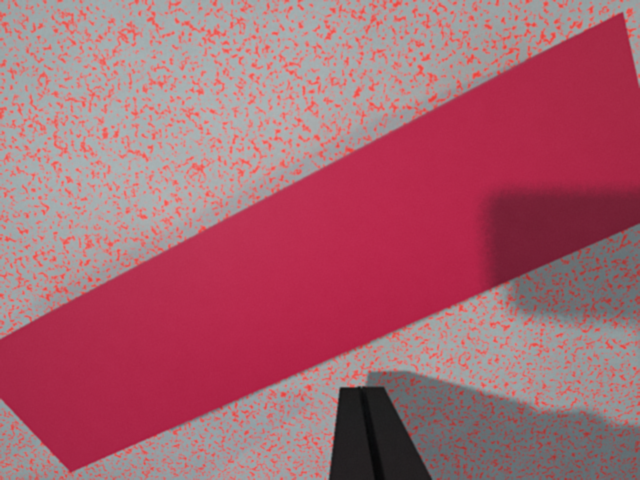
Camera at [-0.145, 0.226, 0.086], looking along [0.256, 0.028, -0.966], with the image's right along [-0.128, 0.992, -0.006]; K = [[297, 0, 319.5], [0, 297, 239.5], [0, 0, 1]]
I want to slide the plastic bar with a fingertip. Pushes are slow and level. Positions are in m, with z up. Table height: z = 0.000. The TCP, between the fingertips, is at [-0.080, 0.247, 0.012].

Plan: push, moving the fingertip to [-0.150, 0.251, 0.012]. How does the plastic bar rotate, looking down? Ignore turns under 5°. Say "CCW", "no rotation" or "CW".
CCW

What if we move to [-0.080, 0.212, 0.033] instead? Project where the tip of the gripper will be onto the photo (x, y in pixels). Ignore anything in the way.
[224, 446]

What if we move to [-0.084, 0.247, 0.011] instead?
[362, 381]
